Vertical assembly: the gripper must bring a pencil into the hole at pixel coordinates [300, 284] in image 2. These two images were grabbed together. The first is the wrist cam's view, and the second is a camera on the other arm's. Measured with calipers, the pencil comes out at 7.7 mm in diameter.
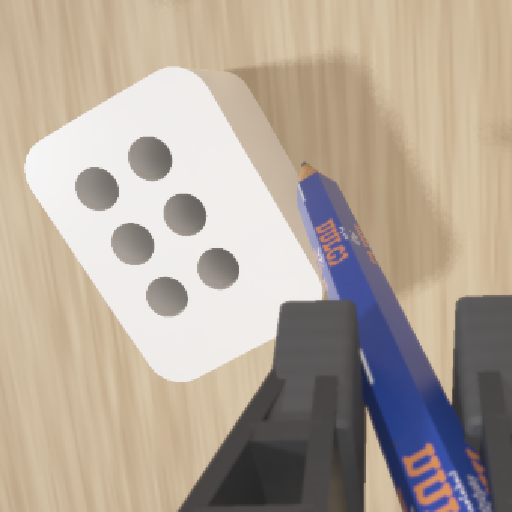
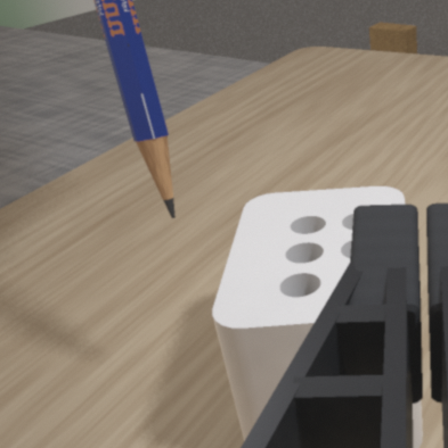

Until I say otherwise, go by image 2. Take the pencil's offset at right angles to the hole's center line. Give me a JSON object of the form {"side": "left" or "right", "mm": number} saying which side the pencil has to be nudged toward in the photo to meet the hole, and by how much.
{"side": "right", "mm": 23.4}
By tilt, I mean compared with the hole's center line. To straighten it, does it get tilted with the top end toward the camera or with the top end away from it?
Top toward
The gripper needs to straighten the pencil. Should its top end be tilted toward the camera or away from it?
toward
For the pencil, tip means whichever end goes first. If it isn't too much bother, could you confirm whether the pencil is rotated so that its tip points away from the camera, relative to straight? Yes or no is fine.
No
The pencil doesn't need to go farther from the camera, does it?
No, it doesn't.
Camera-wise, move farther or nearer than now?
Nearer
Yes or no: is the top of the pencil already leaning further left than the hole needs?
yes
